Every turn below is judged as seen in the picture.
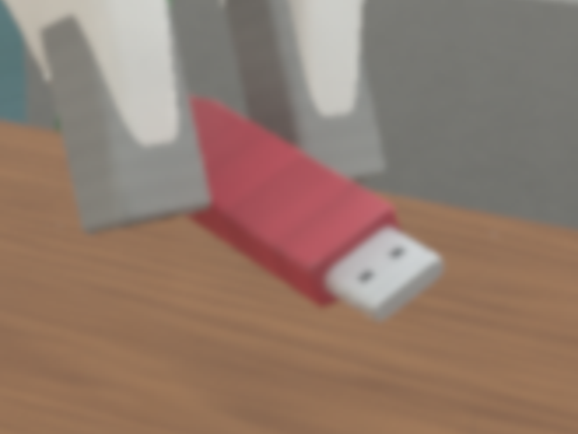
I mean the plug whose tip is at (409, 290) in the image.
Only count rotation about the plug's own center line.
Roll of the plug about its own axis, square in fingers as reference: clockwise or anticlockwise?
Anticlockwise
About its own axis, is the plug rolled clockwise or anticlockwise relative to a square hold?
Anticlockwise
